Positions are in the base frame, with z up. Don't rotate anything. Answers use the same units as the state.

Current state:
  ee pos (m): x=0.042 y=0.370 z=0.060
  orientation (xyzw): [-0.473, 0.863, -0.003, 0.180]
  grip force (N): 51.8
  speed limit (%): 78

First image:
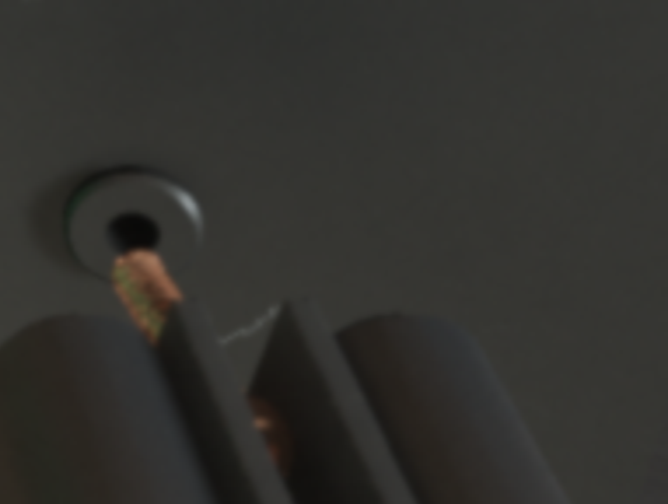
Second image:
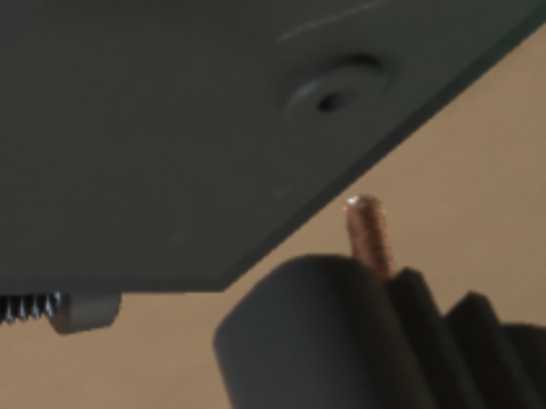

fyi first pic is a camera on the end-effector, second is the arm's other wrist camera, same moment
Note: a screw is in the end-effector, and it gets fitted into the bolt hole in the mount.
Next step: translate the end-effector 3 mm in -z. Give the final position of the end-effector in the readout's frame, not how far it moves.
x=0.042 y=0.370 z=0.057

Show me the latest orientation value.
[-0.473, 0.863, -0.003, 0.180]

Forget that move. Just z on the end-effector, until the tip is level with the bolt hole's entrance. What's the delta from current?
x=0.000 y=0.000 z=-0.008
